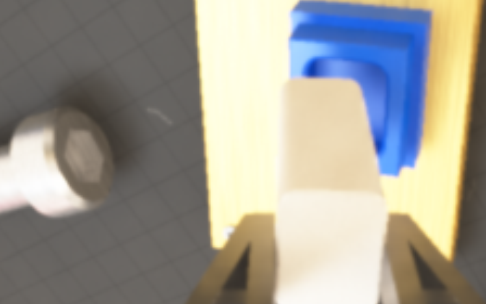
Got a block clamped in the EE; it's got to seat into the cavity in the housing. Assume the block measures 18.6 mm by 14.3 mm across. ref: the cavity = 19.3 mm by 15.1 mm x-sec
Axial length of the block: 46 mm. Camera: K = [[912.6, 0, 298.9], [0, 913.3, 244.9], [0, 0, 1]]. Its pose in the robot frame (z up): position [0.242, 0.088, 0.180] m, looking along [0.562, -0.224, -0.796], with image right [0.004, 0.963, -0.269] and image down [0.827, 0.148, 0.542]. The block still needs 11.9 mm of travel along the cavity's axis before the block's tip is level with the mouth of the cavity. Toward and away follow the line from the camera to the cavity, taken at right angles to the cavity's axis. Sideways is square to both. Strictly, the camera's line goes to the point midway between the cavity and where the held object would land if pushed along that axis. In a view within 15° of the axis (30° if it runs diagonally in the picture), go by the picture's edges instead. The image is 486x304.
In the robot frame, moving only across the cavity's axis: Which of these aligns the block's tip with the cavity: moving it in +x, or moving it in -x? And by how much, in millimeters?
+x, 1.9 mm

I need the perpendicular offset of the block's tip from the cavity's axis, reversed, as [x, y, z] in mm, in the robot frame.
[1.9, 2.0, 0.0]

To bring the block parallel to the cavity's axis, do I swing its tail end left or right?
Left

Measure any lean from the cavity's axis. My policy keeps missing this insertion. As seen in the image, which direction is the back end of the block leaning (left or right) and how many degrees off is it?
Right, 12.4 degrees

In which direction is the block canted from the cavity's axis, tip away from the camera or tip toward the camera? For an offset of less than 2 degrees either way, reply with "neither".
Away

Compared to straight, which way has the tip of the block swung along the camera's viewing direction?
Away from the camera

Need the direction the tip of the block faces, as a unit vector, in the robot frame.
[0.09, -0.28, -0.95]

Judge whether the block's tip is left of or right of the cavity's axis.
Left

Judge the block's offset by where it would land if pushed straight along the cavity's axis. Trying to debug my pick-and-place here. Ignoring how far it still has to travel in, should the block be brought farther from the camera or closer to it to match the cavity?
Farther

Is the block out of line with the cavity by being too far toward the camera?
Yes

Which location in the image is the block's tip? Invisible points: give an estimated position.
[318, 127]

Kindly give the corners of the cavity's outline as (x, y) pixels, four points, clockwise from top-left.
[305, 58], [386, 66], [381, 160], [305, 151]

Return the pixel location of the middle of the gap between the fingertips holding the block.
[325, 234]

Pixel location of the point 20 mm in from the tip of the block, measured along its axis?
[322, 174]

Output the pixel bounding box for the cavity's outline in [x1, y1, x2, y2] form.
[305, 58, 386, 160]

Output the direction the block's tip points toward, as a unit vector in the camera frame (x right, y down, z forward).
[-0.02, -0.48, 0.88]

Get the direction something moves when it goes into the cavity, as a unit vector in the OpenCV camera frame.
[0.27, -0.54, 0.80]

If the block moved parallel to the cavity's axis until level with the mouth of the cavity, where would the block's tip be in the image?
[334, 99]

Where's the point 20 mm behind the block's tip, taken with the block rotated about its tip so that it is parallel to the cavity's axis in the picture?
[286, 183]

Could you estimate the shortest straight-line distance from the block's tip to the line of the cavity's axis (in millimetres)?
2.8 mm
